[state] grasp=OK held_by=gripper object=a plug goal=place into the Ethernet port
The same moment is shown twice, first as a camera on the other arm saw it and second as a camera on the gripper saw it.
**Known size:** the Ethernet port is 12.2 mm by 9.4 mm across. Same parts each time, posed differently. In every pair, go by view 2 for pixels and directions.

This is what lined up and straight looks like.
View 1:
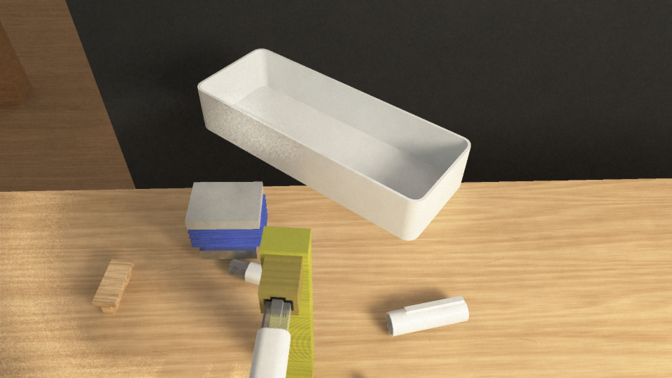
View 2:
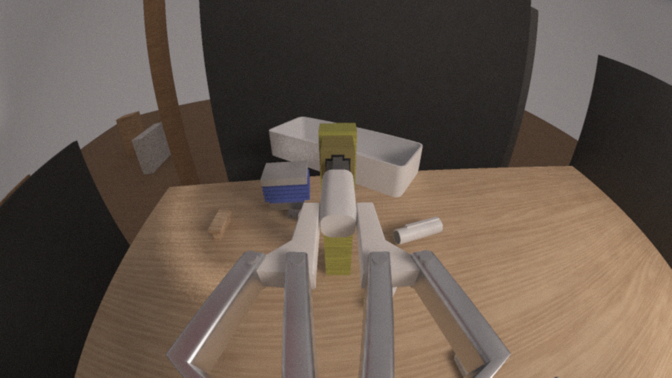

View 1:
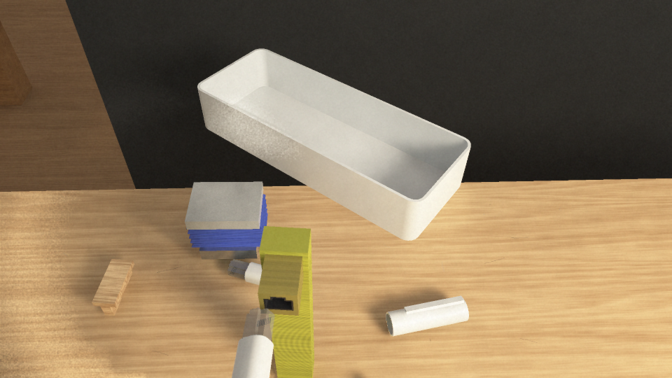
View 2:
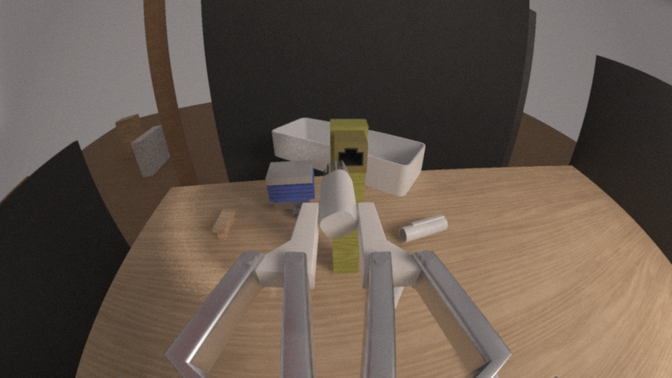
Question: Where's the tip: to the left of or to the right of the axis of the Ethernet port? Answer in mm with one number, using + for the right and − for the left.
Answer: -8.7
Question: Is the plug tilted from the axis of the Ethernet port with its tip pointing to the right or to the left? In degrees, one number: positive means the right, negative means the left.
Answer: -1
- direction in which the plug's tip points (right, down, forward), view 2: [-0.02, -0.52, 0.86]
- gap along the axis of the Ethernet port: 2.6 mm

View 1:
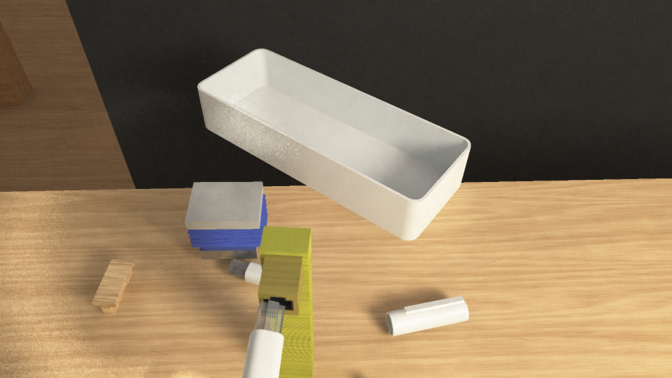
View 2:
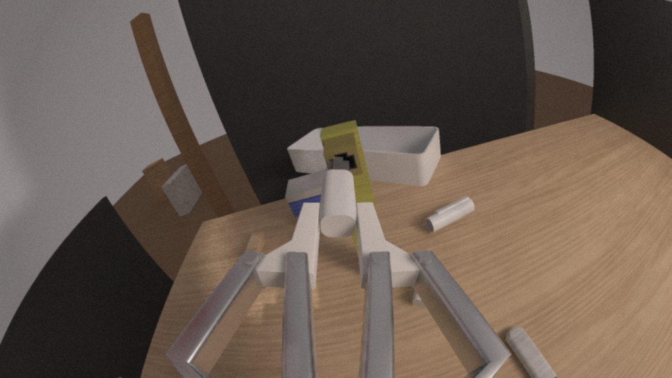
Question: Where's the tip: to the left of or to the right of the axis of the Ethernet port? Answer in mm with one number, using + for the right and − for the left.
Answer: -3.1
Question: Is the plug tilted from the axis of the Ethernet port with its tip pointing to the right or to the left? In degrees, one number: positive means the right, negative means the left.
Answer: 0
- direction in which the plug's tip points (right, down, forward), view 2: [0.00, -0.57, 0.82]
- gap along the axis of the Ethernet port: 1.4 mm

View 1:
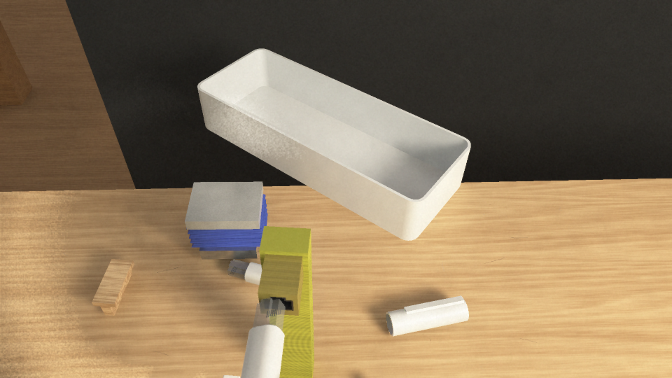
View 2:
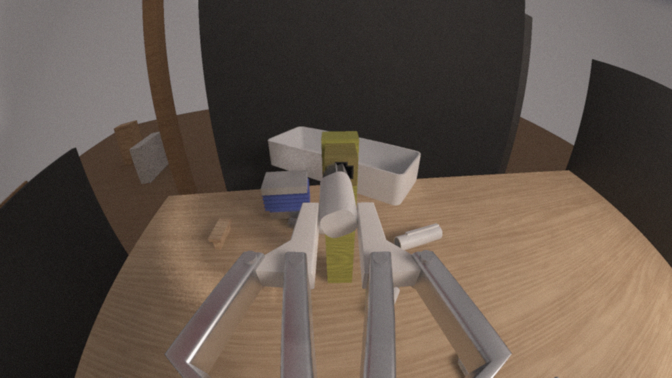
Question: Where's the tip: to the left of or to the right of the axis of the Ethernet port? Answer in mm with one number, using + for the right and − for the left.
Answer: -3.4
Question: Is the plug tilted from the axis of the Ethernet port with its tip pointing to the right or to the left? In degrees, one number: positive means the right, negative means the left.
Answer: -1
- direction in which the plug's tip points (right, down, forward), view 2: [-0.03, -0.47, 0.88]
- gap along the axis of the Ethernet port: 0.6 mm
